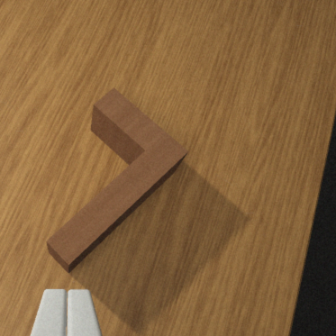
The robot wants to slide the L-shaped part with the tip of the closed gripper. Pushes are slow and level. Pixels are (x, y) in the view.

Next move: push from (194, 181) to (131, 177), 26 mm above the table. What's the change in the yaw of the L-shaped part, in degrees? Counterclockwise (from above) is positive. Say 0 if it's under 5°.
16
